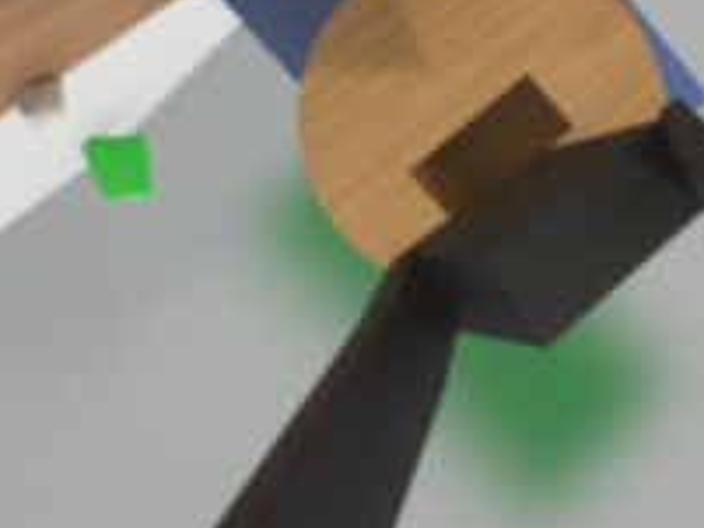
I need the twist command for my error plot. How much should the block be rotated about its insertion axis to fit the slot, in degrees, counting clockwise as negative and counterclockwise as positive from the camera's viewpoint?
10°

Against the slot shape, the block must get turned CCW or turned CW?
CCW

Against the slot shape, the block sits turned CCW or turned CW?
CW

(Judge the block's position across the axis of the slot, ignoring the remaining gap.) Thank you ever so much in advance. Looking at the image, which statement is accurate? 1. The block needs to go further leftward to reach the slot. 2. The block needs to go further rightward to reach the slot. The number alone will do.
1

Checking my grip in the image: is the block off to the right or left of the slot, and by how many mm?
Right, 4 mm

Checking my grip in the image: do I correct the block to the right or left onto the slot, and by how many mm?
Left, 4 mm

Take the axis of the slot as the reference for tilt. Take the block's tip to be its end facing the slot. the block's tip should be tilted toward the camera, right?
yes

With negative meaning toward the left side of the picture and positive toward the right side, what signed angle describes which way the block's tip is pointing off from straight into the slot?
-20°

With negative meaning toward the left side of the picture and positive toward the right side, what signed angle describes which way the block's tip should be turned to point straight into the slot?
+20°

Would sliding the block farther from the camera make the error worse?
Yes

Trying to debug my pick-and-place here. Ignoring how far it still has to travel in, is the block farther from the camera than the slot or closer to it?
Farther
